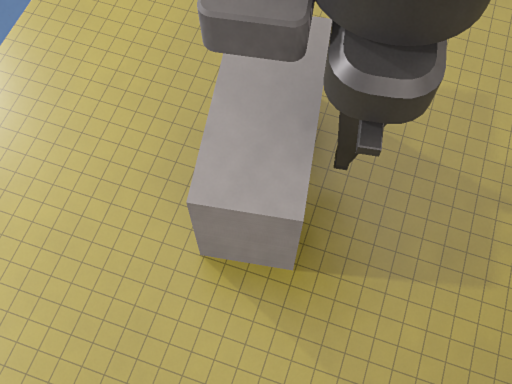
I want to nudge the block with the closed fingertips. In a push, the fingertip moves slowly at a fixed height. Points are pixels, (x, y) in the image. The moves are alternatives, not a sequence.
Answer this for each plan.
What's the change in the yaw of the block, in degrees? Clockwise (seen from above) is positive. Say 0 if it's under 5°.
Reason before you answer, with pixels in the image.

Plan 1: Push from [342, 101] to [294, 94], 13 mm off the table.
Center of mass: [264, 140]
Looking along the push, its line passes 56 mm right of the center of mass.
Pushing on the right turns it counterclockwise.
Answer: -17

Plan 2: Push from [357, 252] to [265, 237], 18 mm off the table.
Center of mass: [264, 140]
Looking along the push, its line passes 53 mm left of the center of mass.
Pushing on the left turns it clockwise.
Answer: 18

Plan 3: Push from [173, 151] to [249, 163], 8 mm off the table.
Center of mass: [264, 140]
The line of the push goes through the center of mass.
That leaves almost no lever to turn it.
Answer: 0

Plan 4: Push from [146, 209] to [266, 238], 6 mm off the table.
Center of mass: [264, 140]
Looking along the push, its line passes 49 mm right of the center of mass.
Pushing on the right turns it counterclockwise.
Answer: -35
